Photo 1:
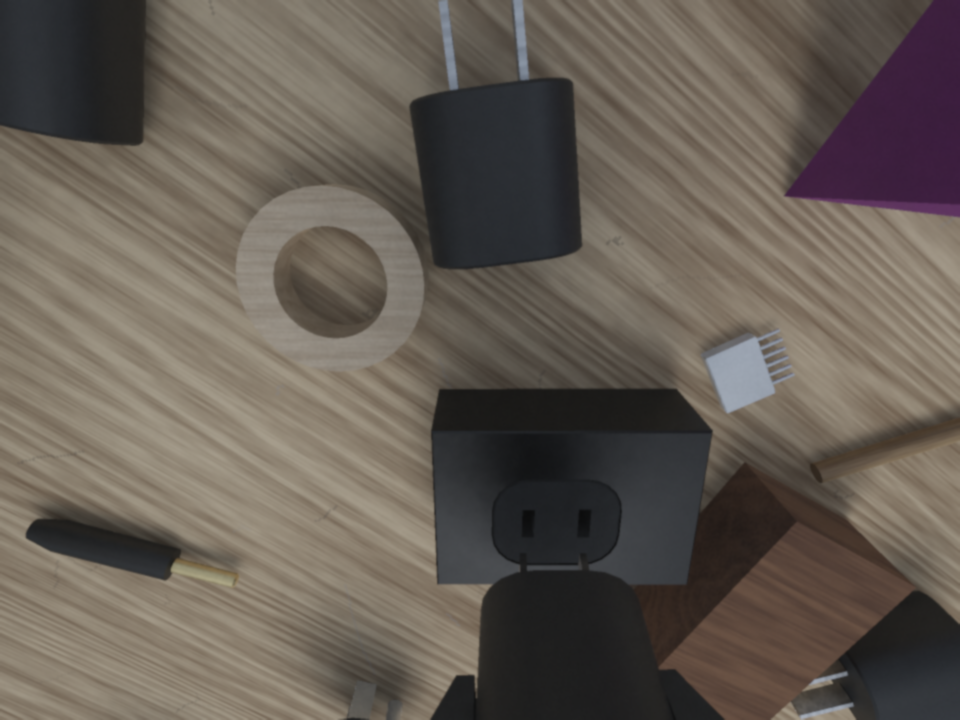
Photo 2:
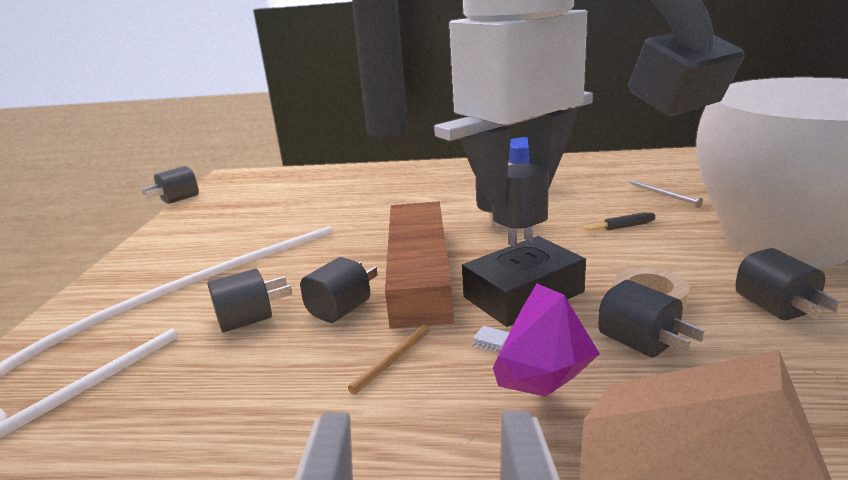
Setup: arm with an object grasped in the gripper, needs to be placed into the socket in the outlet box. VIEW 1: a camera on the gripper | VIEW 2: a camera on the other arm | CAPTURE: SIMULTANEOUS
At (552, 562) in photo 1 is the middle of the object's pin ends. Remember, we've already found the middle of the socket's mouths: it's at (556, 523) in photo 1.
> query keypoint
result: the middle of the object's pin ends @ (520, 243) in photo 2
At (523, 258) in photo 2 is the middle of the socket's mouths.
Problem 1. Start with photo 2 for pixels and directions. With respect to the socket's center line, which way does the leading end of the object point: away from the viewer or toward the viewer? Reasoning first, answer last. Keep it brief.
If it were straight, the object would be seen about 64° from end-on
It's seen about 68° from end-on
Its tail end leans 68 - 64 = 4° away from the viewer, so its leading end points toward the viewer
=> Toward
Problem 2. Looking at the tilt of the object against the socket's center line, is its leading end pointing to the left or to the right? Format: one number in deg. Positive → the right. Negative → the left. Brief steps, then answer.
Leading end at (520, 243)
30 mm back along its center line: (519, 195)
If it were straight, that would be at (520, 196)
The difference has a component of 0.5 px to the left
At about 1.76 px/mm, that's 0.5 / 1.76 = 0.3 mm
Its tail end leans asin(0.3 / 30) = 1° that way, so its leading end points to the right
=> 1
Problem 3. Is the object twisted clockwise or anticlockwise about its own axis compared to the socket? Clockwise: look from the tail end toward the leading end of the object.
Anticlockwise
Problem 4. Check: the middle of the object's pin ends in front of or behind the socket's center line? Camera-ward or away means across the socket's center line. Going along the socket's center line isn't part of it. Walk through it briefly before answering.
Photo 2: leading end at (520, 243), socket at (523, 258)
Photo 1: leading end at (552, 562), socket at (556, 523)
Let g be the gap along the axis, d the offset away from photo 2's camera, and s the offset to the right in photo 2
s ≈ -1.5 mm
In photo 2 it looks 8.8 mm out along the axis: 0.89 g + 0.46 d = 8.8
In photo 1 it looks -2.5 mm across the axis (right is positive): -0.8 d - 0.61 s = -2.5
Solving: g = 7.7 mm, d = 4.3 mm
=> Behind
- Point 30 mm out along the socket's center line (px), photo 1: (578, 633)
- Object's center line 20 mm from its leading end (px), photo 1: (561, 645)
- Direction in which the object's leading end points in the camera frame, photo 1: [0.04, -0.40, 0.91]
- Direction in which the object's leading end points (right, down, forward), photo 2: [0.08, 0.93, 0.37]
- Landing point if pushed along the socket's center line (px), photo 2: (520, 254)
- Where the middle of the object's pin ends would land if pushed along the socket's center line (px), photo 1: (548, 539)
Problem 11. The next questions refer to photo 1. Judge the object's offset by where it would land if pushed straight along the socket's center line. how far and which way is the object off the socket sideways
2.4 mm left
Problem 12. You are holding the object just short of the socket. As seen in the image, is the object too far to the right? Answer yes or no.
No
